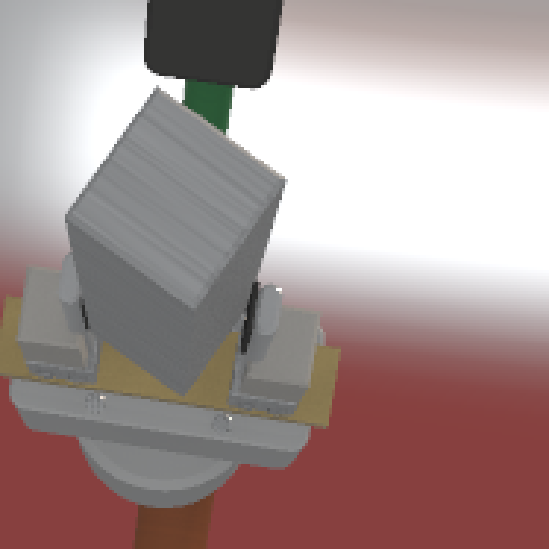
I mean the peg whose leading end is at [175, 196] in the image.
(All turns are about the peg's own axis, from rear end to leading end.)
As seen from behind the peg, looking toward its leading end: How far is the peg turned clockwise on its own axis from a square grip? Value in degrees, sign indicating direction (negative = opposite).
-26
